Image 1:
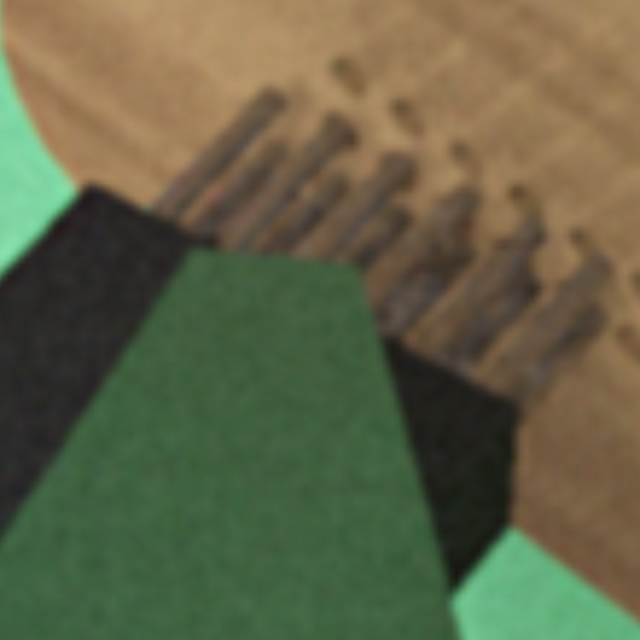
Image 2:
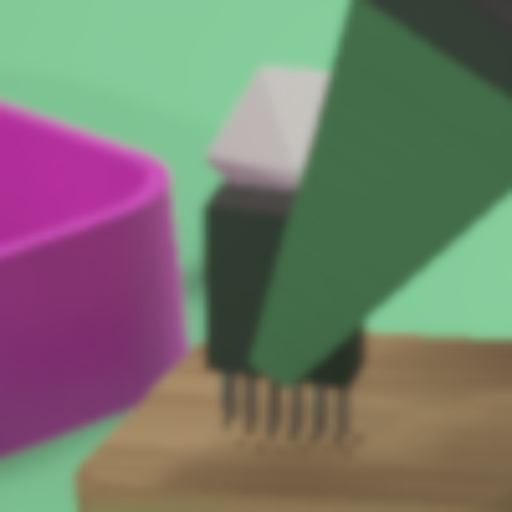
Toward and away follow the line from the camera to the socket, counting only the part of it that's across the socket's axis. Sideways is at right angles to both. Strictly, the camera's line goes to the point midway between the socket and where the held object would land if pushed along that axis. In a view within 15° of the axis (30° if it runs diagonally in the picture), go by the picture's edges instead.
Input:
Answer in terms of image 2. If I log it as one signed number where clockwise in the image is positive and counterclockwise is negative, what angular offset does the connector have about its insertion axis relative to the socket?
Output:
-5°

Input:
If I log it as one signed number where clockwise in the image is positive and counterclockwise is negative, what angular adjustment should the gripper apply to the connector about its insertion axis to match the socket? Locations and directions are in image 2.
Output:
5°

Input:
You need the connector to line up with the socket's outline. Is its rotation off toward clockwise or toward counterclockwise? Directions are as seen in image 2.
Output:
It's off toward counterclockwise.

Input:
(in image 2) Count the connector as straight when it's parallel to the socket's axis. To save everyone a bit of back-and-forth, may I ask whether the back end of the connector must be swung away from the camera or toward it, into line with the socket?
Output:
Away

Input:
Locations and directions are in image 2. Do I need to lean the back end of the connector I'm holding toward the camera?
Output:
No.

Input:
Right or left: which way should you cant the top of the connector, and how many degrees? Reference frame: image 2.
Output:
Left, 5 degrees

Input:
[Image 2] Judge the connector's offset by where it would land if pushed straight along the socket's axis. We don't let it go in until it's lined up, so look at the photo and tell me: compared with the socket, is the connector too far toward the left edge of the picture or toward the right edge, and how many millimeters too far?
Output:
Toward the left edge, 1 mm

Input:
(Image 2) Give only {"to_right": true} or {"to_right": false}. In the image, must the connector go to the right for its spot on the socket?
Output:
{"to_right": true}
